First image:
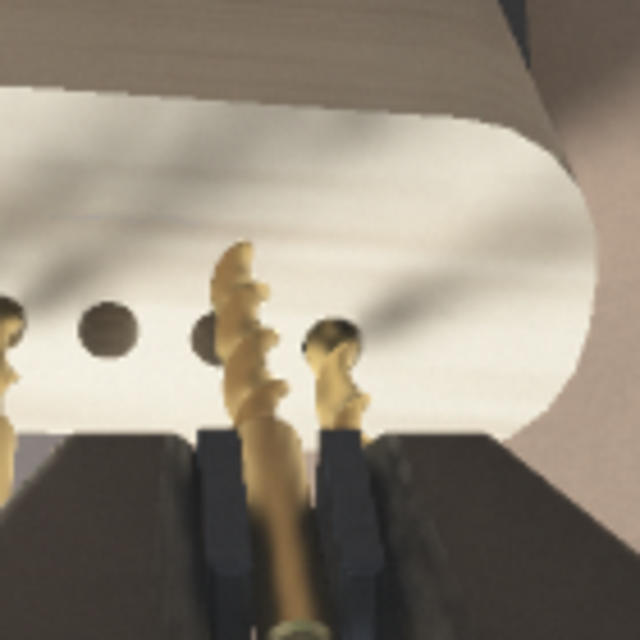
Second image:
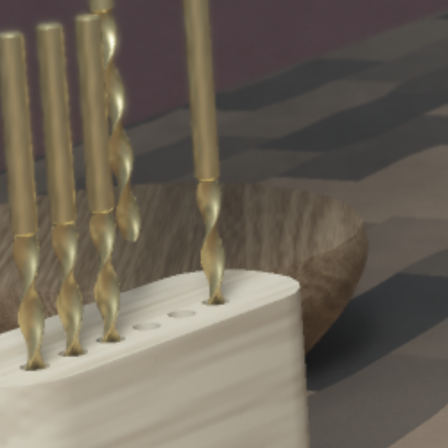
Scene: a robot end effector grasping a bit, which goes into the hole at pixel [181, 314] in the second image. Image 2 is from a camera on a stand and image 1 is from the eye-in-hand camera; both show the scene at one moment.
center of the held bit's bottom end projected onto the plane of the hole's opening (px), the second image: (135, 306)

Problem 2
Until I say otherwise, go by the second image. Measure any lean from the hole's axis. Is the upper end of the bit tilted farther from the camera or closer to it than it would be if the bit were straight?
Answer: farther
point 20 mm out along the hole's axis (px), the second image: (172, 174)
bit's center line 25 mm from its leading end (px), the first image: (257, 398)
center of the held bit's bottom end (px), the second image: (131, 239)
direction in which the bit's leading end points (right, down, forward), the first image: [-0.01, -0.37, 0.93]

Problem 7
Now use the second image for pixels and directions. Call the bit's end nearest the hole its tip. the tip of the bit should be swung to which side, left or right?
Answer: left
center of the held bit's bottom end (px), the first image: (236, 266)
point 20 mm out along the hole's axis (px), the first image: (232, 466)
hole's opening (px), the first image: (221, 338)
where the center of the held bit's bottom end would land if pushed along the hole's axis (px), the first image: (230, 211)

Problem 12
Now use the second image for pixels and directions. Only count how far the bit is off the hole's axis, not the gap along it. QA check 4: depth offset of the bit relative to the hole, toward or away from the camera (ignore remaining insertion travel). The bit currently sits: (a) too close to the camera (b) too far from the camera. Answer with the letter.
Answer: b

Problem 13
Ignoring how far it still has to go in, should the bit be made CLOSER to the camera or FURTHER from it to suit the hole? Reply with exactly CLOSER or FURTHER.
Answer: CLOSER
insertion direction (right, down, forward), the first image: [0.00, -0.44, 0.90]
